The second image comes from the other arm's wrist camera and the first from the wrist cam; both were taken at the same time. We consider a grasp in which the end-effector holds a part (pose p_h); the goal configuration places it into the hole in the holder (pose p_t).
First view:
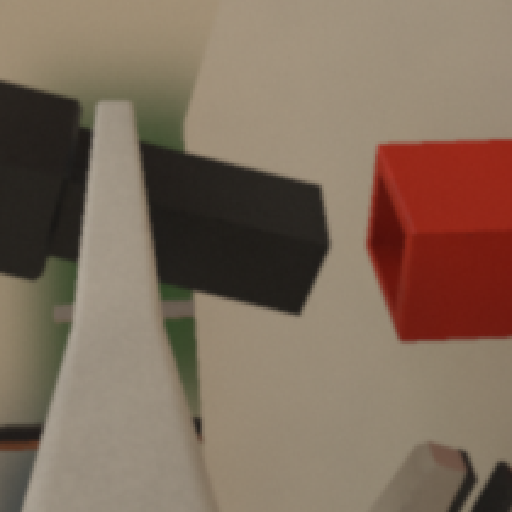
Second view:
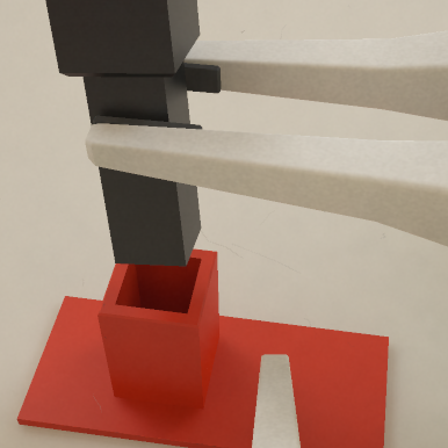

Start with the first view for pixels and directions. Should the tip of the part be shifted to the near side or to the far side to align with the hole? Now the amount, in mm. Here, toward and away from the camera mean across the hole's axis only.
0.4 mm to the far side

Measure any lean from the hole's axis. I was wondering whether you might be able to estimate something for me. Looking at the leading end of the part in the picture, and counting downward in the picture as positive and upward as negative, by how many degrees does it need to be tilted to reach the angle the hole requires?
-15°

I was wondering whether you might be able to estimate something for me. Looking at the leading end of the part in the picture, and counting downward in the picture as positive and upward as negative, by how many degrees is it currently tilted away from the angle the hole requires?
+15°

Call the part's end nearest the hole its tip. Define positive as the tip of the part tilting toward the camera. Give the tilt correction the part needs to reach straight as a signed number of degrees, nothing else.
5

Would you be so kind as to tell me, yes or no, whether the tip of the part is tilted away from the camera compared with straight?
Yes
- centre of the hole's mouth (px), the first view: (387, 240)
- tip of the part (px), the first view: (310, 249)
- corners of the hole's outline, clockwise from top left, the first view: (379, 170), (405, 235), (395, 313), (370, 244)
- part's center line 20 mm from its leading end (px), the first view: (179, 217)
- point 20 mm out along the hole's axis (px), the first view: (251, 245)
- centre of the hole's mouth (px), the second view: (159, 281)
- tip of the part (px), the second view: (159, 245)
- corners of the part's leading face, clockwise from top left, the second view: (135, 225), (201, 228), (186, 266), (115, 263)
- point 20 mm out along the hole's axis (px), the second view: (151, 212)
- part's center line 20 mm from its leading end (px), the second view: (146, 151)
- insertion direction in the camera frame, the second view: [-0.03, 0.68, 0.74]
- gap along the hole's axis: 11.4 mm
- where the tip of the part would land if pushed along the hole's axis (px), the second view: (163, 283)
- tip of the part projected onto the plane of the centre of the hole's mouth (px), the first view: (388, 246)

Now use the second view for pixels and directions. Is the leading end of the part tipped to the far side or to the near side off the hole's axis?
near side

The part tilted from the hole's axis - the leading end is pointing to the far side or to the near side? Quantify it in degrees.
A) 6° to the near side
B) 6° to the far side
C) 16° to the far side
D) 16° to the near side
D

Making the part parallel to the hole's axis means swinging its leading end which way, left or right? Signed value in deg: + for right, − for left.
-2

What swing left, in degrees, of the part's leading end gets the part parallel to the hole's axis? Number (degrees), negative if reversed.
2

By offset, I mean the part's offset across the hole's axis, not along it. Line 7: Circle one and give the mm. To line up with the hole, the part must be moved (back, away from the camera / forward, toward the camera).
Back, away from the camera, 0.7 mm

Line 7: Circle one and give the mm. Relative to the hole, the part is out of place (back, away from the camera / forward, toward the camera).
Forward, toward the camera, 0.7 mm
